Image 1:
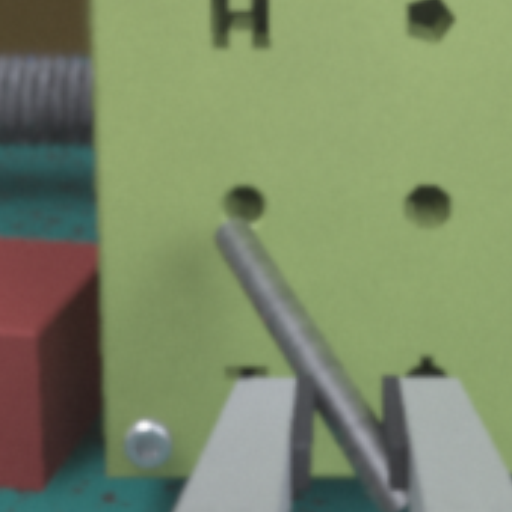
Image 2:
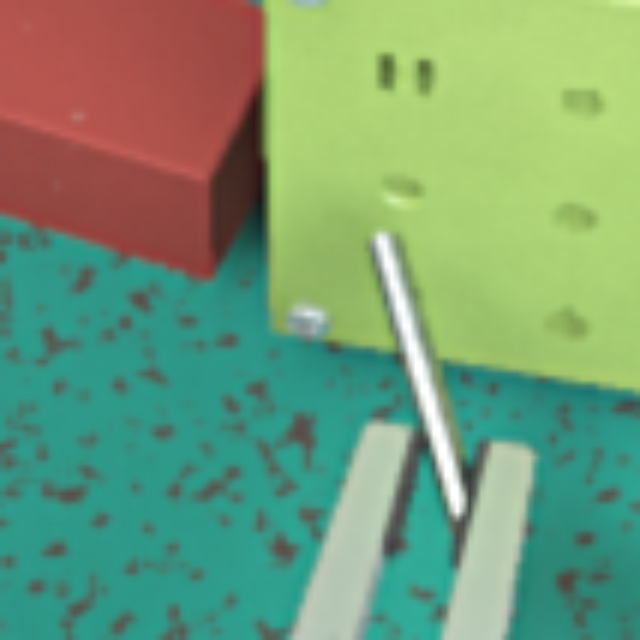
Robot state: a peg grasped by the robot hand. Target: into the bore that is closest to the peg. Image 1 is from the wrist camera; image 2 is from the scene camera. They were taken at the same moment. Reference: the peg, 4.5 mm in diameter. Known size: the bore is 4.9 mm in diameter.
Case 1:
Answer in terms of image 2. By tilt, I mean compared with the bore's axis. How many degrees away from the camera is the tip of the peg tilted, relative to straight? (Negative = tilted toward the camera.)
-14°

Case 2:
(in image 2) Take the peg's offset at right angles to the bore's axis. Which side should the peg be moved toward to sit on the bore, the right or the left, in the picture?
right

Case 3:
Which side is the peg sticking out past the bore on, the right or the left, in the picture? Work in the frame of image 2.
left

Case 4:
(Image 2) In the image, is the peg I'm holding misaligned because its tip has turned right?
No

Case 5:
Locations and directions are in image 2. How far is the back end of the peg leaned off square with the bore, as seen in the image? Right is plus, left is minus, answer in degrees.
28°

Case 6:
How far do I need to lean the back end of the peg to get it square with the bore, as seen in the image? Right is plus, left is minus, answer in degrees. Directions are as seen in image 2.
-28°
